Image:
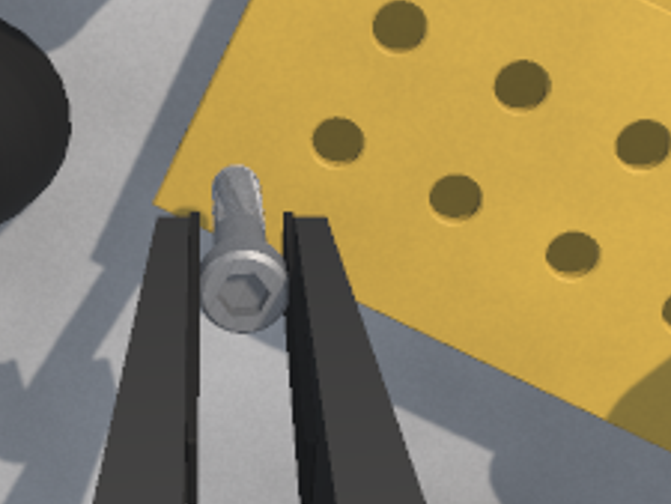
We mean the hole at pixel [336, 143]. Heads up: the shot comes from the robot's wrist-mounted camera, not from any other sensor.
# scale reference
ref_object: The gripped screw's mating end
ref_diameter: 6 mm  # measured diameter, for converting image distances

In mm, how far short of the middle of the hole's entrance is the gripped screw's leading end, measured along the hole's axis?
11.3 mm

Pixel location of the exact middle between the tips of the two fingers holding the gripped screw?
(240, 242)

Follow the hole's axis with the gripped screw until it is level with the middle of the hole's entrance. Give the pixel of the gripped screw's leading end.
(245, 155)

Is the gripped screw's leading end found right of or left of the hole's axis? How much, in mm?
Left, 11.5 mm

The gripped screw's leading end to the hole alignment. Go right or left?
Right

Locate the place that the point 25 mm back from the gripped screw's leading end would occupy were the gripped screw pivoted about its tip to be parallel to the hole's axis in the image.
(210, 274)

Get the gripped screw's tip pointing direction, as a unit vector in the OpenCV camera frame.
[0.00, -0.33, 0.94]

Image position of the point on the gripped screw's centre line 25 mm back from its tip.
(242, 276)

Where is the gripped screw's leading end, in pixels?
(236, 186)

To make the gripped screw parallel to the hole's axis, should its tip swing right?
Yes

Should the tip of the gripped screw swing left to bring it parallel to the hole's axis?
No

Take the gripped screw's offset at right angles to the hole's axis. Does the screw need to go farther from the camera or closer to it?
Closer to the camera, by 3.9 mm.

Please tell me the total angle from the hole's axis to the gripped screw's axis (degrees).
8°

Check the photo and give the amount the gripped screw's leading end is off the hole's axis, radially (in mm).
12.1 mm
